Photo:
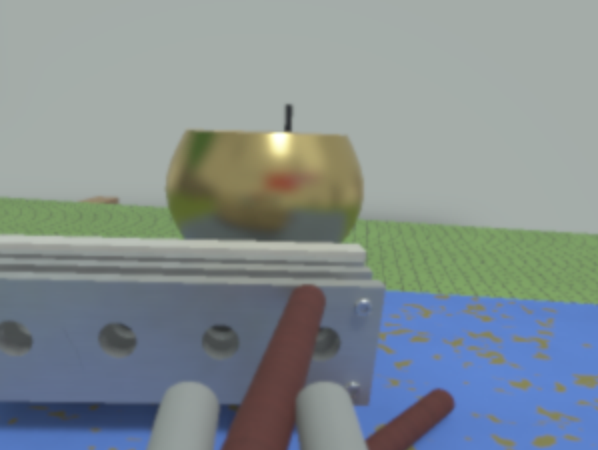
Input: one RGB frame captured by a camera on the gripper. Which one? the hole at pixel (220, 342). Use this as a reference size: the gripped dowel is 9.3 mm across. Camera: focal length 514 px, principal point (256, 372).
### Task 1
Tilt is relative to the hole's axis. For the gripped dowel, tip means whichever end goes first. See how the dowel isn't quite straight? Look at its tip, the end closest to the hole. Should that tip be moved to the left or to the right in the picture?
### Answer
Left

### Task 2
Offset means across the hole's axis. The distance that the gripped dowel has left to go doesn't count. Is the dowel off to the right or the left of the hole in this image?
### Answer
The right

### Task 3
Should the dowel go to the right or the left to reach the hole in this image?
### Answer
The left

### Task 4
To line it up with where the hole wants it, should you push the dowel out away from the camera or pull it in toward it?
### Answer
Push out

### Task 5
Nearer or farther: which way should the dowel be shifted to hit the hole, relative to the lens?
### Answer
Farther

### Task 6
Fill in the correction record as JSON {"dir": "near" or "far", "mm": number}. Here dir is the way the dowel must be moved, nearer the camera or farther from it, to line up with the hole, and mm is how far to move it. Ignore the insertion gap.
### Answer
{"dir": "far", "mm": 9.8}
